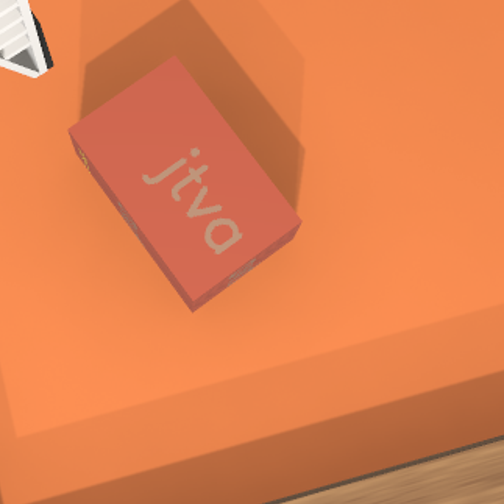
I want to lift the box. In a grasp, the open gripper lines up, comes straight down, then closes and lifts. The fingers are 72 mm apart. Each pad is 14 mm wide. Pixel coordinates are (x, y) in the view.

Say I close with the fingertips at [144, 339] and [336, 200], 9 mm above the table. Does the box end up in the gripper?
Yes
